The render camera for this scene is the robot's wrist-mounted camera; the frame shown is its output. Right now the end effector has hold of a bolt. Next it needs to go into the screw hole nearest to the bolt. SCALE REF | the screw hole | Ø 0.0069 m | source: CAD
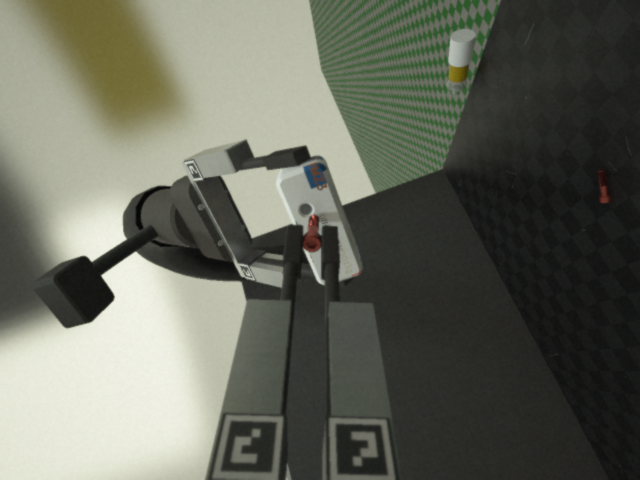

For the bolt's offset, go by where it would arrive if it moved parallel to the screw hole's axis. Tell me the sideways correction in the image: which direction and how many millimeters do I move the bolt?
Left, 4.6 mm
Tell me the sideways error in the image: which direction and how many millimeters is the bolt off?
Right, 4.6 mm
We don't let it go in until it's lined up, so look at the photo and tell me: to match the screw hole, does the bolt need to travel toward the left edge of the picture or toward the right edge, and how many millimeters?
Toward the left edge, 4.6 mm
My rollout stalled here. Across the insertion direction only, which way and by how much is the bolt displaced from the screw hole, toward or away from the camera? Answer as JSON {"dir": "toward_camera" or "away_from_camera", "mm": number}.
{"dir": "away_from_camera", "mm": 4.3}
